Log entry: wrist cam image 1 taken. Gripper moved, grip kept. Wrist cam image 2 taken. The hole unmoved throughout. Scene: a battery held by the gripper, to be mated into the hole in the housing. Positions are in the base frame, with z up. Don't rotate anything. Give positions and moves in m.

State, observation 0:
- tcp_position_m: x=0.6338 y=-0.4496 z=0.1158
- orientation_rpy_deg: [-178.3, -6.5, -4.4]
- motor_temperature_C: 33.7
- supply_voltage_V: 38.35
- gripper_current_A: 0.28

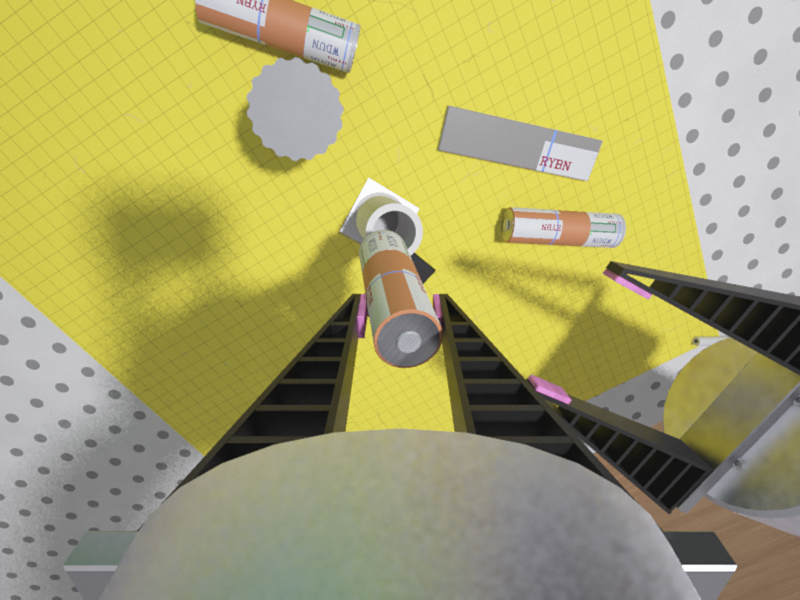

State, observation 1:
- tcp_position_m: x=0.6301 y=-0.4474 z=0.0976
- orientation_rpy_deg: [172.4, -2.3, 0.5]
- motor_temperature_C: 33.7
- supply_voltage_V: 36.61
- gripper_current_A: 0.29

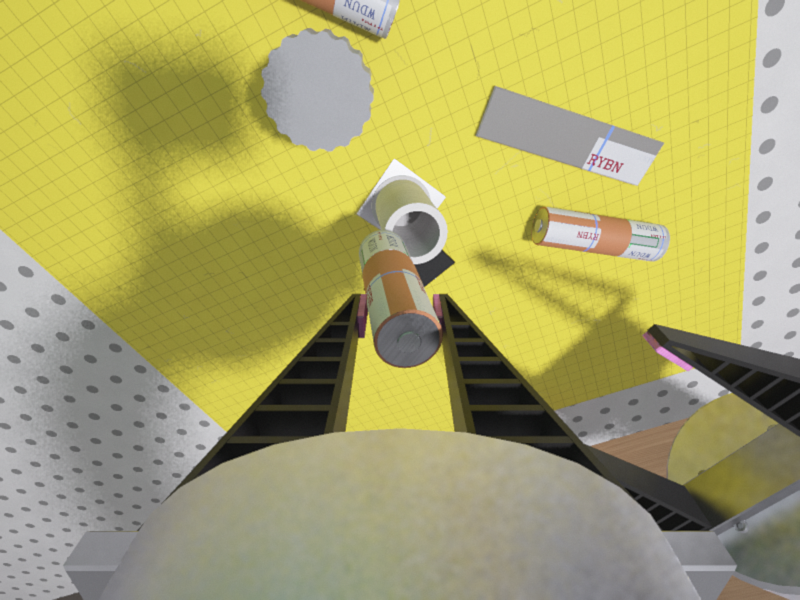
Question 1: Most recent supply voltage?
36.61 V
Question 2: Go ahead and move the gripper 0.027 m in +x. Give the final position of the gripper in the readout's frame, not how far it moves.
x=0.6571 y=-0.4474 z=0.0976
